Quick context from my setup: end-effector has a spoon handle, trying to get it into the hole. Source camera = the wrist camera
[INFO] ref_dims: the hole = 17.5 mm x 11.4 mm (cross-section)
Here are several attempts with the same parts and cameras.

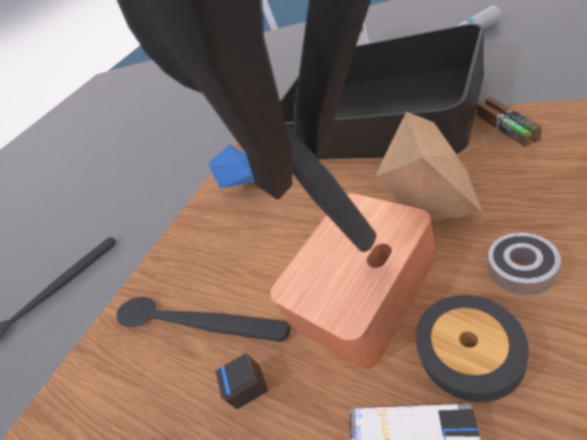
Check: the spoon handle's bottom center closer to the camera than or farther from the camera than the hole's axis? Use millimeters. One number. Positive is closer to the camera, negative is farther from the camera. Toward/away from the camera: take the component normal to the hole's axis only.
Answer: -3.2

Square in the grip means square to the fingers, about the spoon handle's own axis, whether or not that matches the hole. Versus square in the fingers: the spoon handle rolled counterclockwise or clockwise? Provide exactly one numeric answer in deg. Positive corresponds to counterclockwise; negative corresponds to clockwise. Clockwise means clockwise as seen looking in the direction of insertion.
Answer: 0

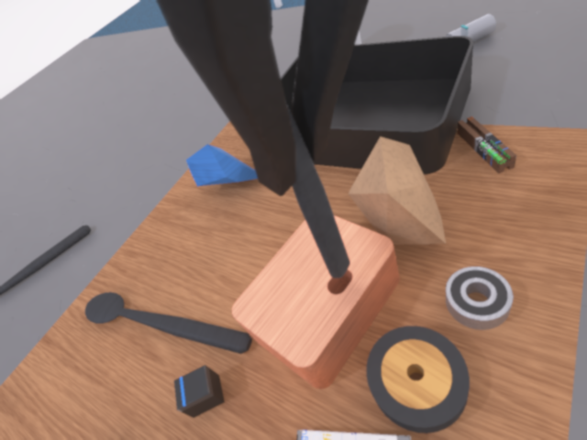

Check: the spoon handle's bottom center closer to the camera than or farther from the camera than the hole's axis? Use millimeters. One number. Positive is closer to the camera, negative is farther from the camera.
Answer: 1.2

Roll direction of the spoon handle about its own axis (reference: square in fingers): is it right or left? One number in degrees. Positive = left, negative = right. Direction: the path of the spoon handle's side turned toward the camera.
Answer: 0

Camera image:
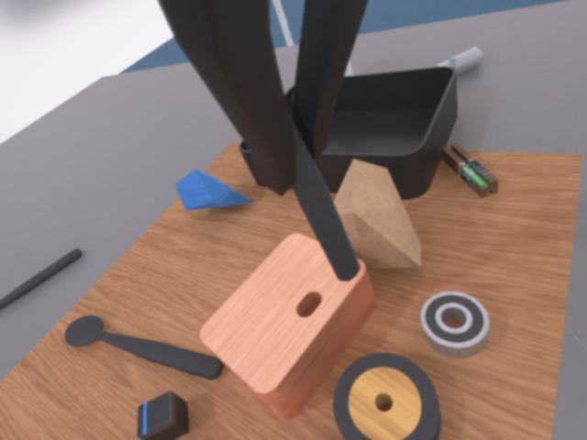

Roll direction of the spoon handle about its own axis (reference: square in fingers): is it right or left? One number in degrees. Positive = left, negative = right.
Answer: 21

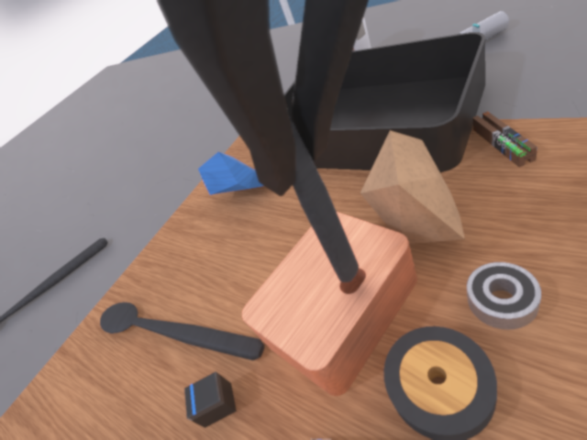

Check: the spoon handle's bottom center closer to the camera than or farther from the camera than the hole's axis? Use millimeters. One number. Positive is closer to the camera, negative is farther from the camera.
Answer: 0.0

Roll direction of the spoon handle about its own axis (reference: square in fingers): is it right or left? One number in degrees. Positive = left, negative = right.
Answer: 0

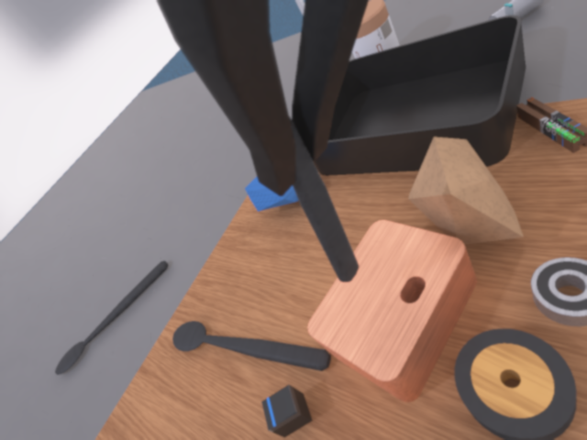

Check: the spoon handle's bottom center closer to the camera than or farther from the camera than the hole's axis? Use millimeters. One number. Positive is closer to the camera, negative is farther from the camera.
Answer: -9.7

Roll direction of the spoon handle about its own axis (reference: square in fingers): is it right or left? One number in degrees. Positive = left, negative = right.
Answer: 0

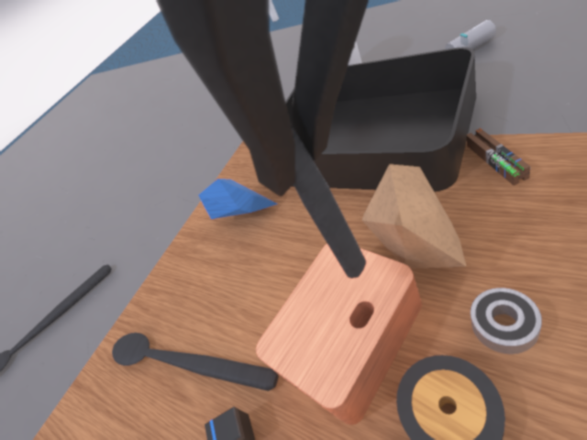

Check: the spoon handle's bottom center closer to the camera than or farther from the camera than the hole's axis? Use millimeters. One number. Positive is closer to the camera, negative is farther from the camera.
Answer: -9.6

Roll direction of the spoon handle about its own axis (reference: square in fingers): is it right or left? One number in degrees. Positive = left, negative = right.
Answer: 0

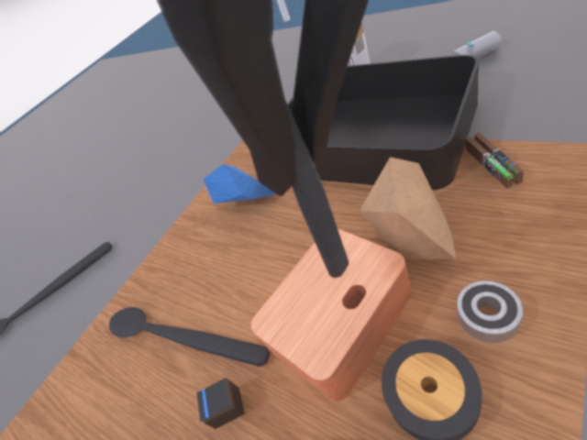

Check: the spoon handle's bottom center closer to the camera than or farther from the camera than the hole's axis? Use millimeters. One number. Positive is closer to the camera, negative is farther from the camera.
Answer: -1.6

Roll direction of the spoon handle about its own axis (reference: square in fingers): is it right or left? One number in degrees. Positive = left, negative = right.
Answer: 0
